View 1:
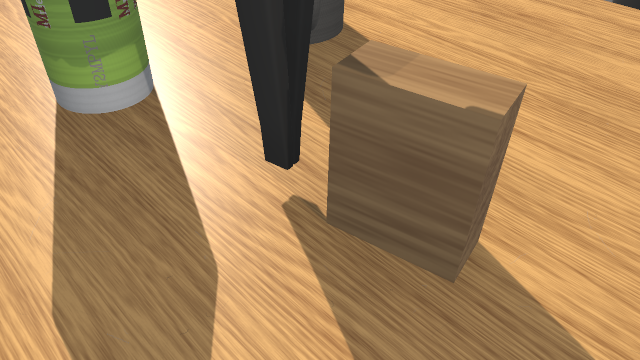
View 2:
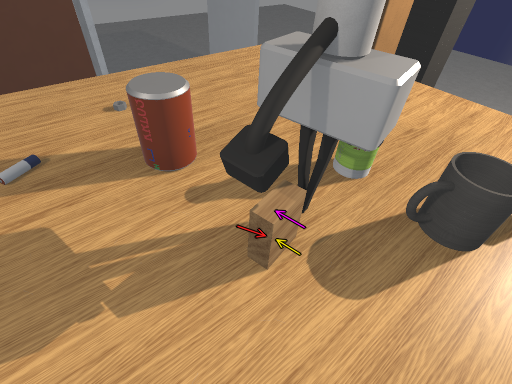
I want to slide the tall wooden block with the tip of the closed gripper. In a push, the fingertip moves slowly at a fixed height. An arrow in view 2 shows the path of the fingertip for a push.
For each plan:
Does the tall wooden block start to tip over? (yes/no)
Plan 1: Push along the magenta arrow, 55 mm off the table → yes
